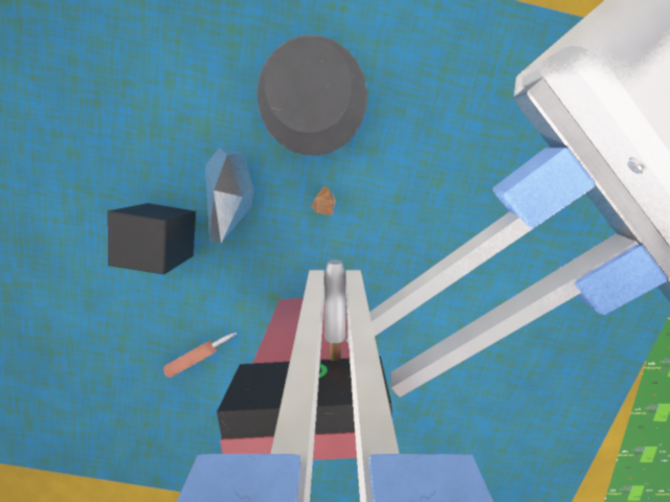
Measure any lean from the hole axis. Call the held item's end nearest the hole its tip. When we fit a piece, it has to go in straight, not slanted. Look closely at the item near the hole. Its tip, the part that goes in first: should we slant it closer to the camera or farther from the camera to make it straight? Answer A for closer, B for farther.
A

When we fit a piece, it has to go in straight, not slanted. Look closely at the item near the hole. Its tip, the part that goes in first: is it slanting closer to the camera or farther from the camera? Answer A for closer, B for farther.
B

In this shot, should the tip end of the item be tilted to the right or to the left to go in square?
It should be tilted to the right.

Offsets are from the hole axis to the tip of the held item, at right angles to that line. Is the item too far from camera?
Yes

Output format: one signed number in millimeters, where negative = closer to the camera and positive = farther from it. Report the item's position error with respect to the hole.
6

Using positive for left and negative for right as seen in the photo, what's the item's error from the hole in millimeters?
-9 mm

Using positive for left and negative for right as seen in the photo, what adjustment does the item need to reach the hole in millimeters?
+9 mm

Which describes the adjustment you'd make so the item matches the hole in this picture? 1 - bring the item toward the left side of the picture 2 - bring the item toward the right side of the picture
1
